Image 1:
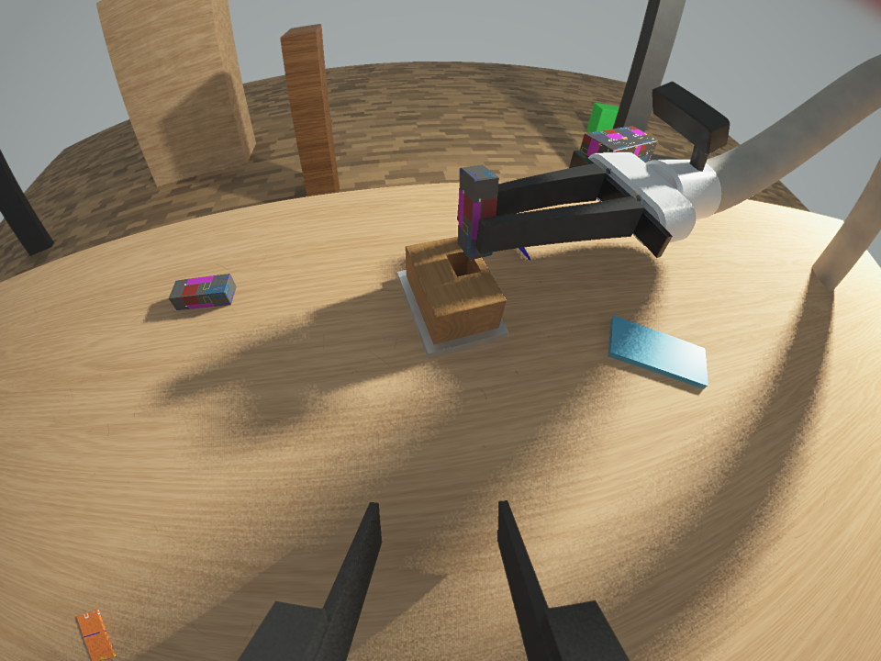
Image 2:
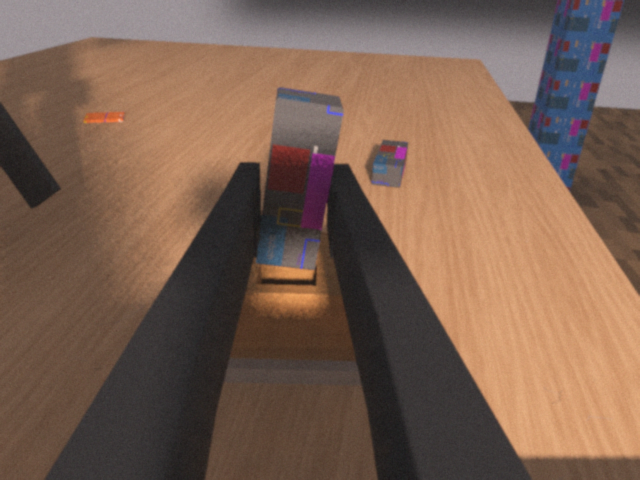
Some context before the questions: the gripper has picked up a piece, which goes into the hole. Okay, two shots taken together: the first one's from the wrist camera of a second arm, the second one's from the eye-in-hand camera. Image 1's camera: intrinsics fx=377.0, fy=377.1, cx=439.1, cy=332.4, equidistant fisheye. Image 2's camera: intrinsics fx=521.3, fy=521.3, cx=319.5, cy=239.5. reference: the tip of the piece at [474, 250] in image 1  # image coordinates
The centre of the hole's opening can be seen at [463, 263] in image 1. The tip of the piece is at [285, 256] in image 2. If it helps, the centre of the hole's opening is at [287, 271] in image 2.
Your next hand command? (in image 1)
Tilt the piece's back end 4 degrees right and 6 degrees toward the camera, pivoting on its tip. Twist it 2 degrees clockwise, as seen from its back end. Shift the piece 5.8 mm left and 2.6 mm toward the camera. Then push it straight in.
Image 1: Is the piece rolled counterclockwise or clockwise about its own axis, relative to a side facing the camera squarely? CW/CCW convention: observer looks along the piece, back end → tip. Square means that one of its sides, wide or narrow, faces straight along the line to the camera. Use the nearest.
Counterclockwise
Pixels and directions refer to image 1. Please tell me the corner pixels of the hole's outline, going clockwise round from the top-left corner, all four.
[445, 255], [469, 250], [481, 271], [457, 276]
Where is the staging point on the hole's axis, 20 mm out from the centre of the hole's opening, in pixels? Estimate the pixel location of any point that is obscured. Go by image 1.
[466, 239]
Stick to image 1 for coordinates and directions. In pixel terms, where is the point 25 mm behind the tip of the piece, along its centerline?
[476, 215]
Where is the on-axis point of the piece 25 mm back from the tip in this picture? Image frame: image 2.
[295, 187]
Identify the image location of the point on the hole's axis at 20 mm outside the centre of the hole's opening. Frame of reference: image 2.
[287, 221]
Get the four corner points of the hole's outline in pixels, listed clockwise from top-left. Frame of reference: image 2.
[260, 259], [316, 260], [316, 285], [255, 284]
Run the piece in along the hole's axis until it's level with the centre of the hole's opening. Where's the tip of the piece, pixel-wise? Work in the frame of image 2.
[285, 281]
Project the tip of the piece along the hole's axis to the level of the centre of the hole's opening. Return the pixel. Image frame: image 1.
[472, 261]
